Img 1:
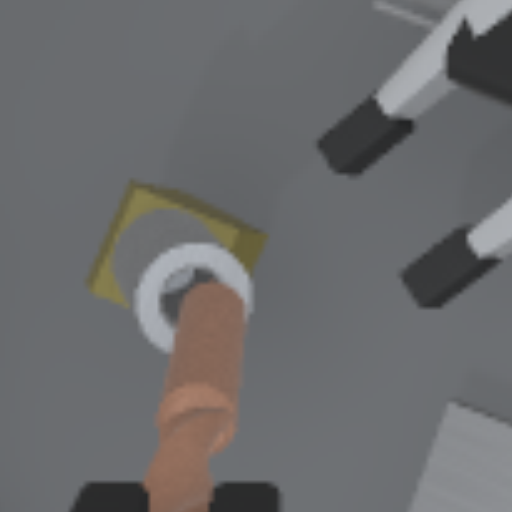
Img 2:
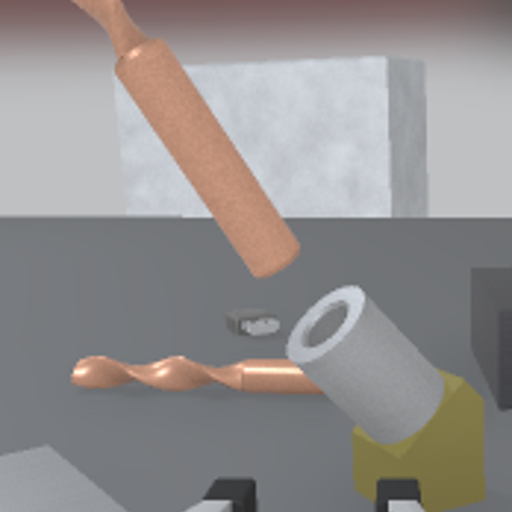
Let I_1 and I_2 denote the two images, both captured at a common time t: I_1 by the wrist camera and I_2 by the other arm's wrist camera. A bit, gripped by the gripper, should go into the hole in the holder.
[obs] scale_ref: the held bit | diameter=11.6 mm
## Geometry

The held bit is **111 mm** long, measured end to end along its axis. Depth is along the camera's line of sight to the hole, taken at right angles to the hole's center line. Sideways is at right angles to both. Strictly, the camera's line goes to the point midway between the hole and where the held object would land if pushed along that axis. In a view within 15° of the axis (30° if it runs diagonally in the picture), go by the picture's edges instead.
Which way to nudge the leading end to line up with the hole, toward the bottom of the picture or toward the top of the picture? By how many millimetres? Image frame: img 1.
3.2 mm down
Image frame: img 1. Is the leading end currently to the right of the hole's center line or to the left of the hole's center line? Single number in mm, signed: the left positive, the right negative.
0.2
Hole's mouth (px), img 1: (194, 300)
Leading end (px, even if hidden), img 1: (213, 311)
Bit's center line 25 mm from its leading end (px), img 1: (205, 362)
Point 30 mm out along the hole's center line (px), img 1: (230, 348)
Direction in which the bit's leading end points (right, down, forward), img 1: [0.00, -0.33, 0.94]
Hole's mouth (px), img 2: (324, 324)
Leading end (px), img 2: (280, 265)
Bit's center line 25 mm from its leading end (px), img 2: (211, 162)
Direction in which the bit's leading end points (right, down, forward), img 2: [0.52, 0.79, 0.32]
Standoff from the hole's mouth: 18.0 mm
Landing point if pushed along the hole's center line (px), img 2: (334, 321)
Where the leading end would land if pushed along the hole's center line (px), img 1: (193, 284)
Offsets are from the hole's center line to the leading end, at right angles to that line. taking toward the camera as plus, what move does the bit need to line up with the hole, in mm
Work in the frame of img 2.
-2.4 mm
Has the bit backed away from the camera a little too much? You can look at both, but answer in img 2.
No
